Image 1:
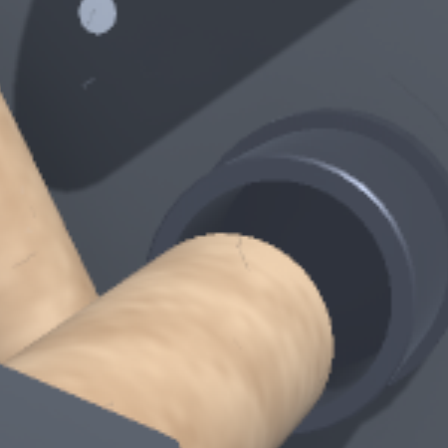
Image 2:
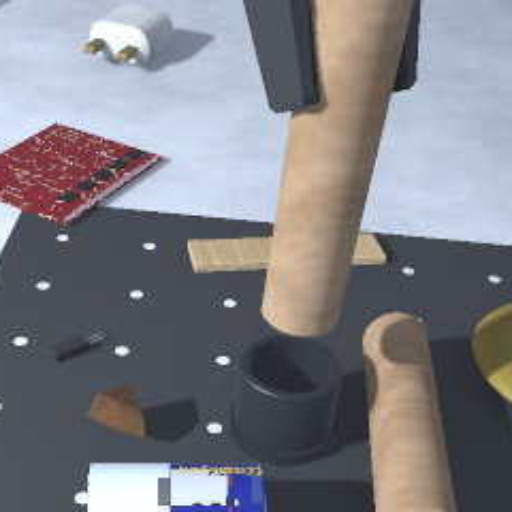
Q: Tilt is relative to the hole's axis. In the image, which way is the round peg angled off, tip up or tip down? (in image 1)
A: Tip up
